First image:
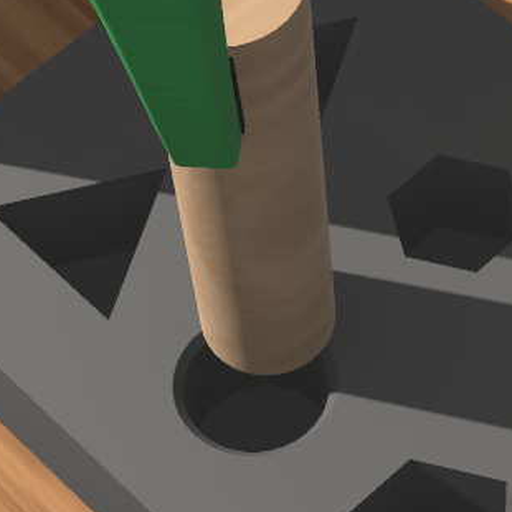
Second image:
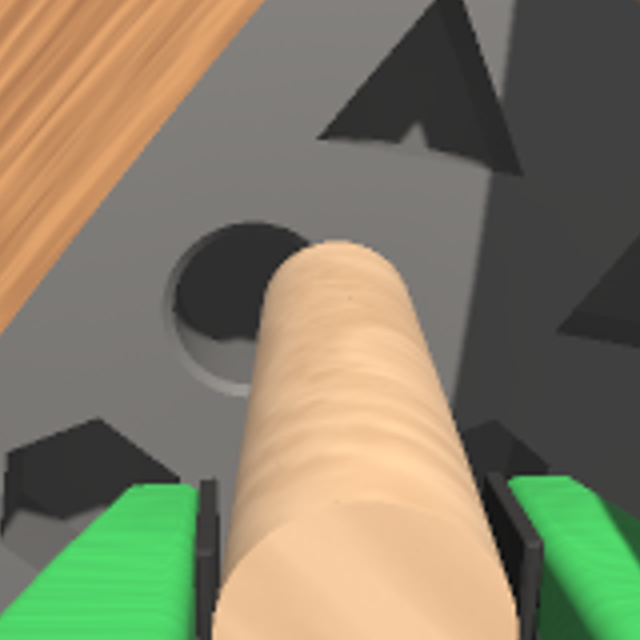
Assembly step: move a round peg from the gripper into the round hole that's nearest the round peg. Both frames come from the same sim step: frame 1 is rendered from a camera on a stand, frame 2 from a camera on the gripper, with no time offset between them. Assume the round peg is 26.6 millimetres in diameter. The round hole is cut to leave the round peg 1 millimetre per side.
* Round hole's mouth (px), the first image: (255, 382)
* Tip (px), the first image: (268, 314)
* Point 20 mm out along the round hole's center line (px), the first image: (247, 330)
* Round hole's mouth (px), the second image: (252, 311)
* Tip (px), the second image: (336, 315)
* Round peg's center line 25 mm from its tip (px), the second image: (340, 354)
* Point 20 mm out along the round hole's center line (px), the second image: (254, 339)
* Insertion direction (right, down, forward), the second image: [-0.01, -0.34, 0.94]
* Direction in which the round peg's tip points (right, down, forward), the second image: [0.06, -0.35, 0.94]
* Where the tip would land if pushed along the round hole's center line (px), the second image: (336, 313)
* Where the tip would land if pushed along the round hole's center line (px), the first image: (268, 317)

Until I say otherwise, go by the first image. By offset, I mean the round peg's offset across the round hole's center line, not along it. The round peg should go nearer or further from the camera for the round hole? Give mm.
Nearer, 14.3 mm.

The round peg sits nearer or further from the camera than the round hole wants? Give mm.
Further, 14.3 mm.

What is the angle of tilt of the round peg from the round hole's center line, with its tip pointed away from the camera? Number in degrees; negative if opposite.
4

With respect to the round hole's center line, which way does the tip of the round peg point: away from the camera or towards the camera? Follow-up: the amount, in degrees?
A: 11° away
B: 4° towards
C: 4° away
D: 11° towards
C

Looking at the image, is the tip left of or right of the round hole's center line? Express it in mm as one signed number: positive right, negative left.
4.3

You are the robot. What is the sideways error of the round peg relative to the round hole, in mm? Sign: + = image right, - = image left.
+4.3 mm
